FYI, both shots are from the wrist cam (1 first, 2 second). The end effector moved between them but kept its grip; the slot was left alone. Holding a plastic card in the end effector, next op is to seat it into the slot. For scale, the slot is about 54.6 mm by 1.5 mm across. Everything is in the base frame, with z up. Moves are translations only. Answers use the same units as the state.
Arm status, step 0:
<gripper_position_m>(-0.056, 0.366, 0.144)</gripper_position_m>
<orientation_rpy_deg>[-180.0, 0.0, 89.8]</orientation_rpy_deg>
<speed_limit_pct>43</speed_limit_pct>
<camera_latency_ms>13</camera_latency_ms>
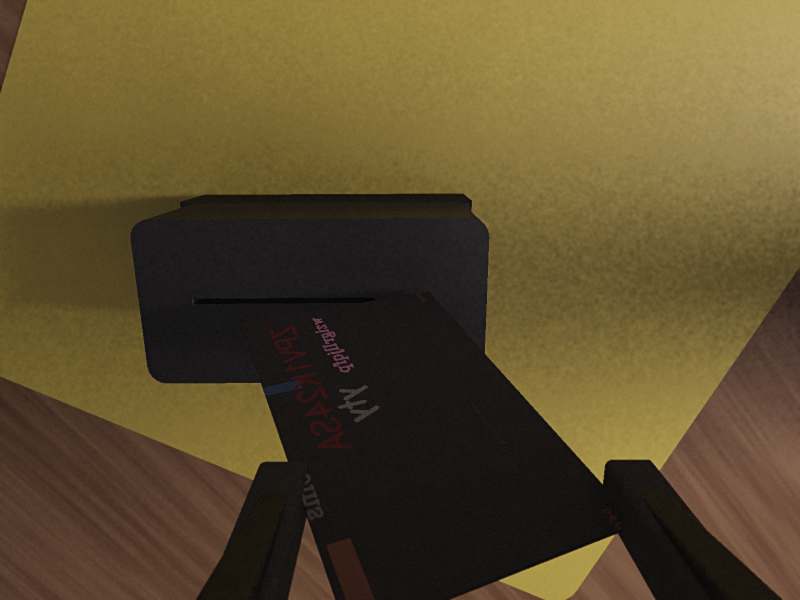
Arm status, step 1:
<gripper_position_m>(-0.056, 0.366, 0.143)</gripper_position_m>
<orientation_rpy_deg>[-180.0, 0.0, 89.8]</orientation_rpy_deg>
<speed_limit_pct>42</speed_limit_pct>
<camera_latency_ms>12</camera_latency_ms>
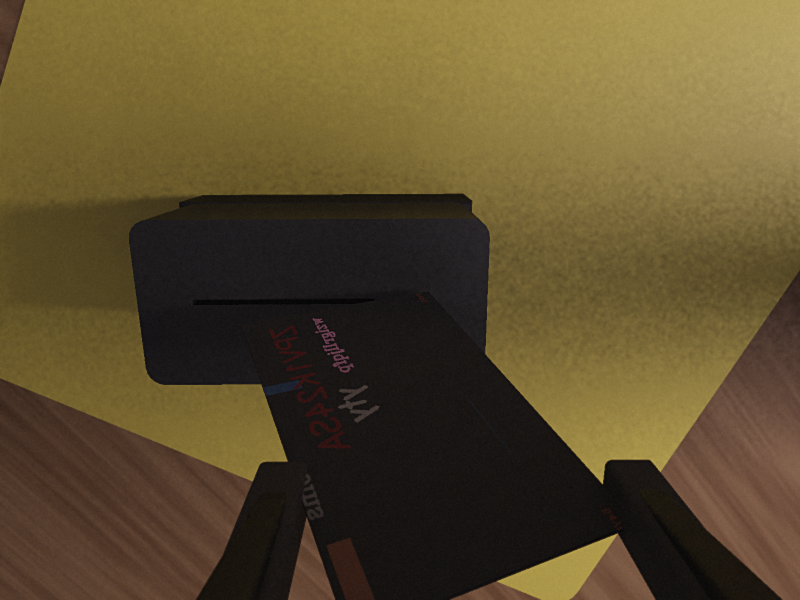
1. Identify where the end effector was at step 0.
(-0.056, 0.366, 0.144)

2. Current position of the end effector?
(-0.056, 0.366, 0.143)

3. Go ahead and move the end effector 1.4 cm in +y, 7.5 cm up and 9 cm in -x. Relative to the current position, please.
(-0.090, 0.014, 0.075)

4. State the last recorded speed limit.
42%
